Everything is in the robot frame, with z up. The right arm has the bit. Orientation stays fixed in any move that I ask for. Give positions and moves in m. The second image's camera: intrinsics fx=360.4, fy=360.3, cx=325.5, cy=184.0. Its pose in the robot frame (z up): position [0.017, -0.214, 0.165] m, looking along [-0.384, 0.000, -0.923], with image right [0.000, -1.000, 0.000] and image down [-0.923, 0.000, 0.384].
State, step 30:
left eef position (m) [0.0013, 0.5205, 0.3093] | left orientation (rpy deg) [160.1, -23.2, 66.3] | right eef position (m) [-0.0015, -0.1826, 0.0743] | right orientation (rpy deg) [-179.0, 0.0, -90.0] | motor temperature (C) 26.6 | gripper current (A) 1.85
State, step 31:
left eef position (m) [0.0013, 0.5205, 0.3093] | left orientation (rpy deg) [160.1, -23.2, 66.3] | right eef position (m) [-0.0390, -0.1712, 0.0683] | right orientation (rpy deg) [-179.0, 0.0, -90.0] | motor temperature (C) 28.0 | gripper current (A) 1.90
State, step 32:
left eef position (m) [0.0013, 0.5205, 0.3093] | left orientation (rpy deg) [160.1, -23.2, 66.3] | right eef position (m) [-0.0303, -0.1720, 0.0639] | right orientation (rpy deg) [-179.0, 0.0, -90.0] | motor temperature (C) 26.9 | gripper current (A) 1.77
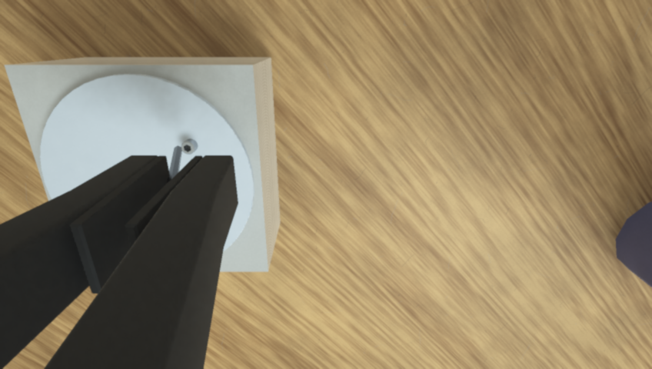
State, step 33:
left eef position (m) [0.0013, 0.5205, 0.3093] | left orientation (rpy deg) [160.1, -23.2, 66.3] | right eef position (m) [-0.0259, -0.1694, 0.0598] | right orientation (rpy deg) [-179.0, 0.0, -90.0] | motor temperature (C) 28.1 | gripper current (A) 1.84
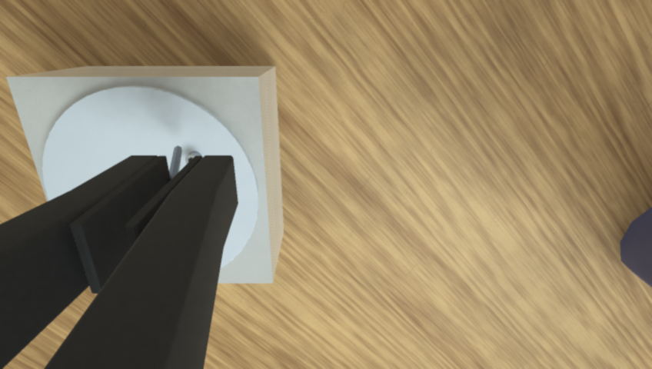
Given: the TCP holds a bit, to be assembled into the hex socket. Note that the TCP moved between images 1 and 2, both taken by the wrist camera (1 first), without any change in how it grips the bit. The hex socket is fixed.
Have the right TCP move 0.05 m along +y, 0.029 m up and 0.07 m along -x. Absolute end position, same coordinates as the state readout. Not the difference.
[-0.0959, -0.1194, 0.0888]
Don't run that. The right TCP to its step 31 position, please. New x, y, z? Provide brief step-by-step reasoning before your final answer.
Now at [-0.0259, -0.1694, 0.0598]
Move by [-0.0131, -0.0018, 0.0085]
x: -0.0259 - 0.0131 = -0.0390
y: -0.1694 - 0.0018 = -0.1712
z: 0.0598 + 0.0085 = 0.0683
Answer: [-0.0390, -0.1712, 0.0683]
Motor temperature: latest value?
28.1 C
